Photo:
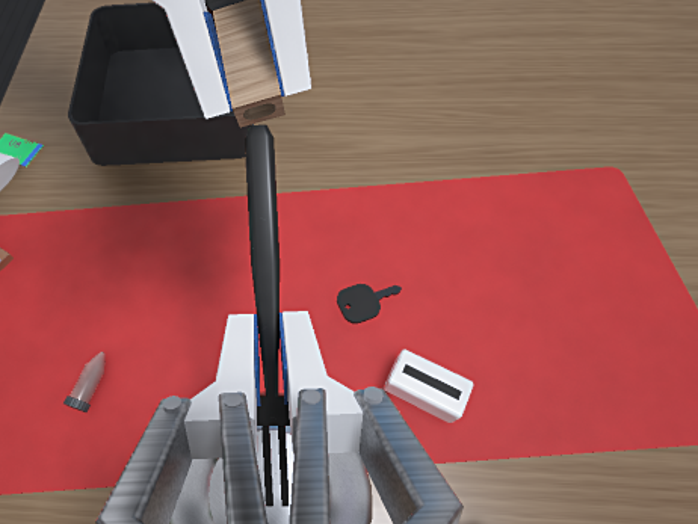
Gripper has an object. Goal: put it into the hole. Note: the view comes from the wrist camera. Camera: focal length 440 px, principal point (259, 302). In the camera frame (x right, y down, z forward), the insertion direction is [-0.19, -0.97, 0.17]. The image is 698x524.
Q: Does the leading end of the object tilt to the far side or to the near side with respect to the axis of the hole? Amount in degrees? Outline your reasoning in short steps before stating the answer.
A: If it were straight, the object would be seen about 59° from end-on
It's seen about 71° from end-on
Its tail end leans 71 - 59 = 12° to the far side, so its leading end points to the near side
Final answer: 12° to the near side

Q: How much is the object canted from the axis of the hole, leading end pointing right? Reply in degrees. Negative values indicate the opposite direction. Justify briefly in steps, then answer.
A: Leading end at (258, 126)
50 mm back along its center line: (266, 280)
If it were straight, that would be at (289, 274)
The difference has a component of 25.2 px left
At about 3.15 px/mm, that's 25.2 / 3.15 = 8.0 mm
Its tail end leans asin(8.0 / 50) = 9° that way, so its leading end points right
Final answer: +9

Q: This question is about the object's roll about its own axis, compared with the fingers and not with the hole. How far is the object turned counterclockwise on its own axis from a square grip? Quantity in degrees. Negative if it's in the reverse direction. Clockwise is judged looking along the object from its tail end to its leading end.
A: +5

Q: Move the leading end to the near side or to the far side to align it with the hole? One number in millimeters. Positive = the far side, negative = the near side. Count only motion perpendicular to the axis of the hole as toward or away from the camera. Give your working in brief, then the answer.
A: Leading end at (258, 126), hole at (259, 111)
Gap along the axis ≈ 5.3 mm
Pushed straight in, it lands at (255, 111)
Its miss has a component of 0.9 px to the near side
Scale that way ≈ 1.78 px/mm
Offset = 0.9 / 1.78 = 0.5 mm
Final answer: +0.5

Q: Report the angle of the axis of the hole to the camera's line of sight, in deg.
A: 58

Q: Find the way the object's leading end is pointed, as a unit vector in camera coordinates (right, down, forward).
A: [-0.05, -1.00, -0.06]
